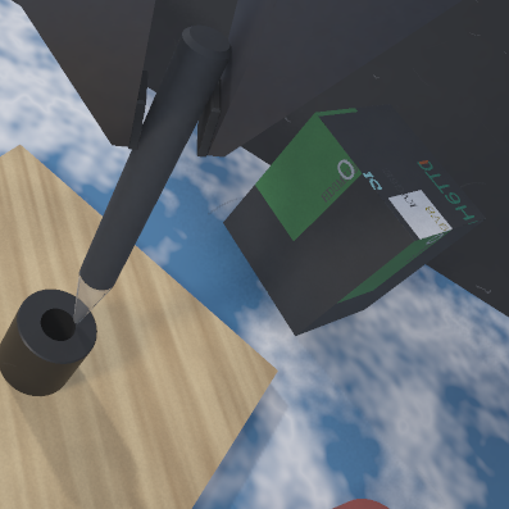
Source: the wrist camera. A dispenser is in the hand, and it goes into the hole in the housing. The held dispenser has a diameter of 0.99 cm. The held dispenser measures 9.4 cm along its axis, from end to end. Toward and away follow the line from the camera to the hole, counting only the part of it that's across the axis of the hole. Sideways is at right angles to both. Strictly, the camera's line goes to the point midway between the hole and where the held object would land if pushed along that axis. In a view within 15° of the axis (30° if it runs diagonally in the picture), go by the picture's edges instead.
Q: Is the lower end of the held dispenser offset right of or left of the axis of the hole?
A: right
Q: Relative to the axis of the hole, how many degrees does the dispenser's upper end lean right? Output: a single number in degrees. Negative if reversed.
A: -5
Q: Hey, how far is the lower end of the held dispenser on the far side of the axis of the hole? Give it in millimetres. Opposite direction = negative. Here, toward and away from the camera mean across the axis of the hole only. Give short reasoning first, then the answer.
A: Tip at (76, 320), hole at (58, 324)
Gap along the axis ≈ 1.5 mm
Pushed straight in, it lands at (74, 323)
Its miss has a component of 10.4 px away from the camera
Scale that way ≈ 2.95 px/mm
Offset = 10.4 / 2.95 = 3.5 mm
Answer: 3.5
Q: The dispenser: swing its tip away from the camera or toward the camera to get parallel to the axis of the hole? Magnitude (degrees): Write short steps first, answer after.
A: Tip at (76, 320)
50 mm back along its center line: (132, 201)
If it were straight, that would be at (148, 215)
The difference has a component of 4.2 px away from the camera
At about 3.06 px/mm, that's 4.2 / 3.06 = 1.4 mm
Its upper end leans asin(1.4 / 50) = 2° that way, so its tip points toward the camera
Answer: 2° away
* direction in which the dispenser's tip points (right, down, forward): [-0.29, 0.63, 0.72]
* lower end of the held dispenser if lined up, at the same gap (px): (59, 322)
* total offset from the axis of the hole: 5.1 mm
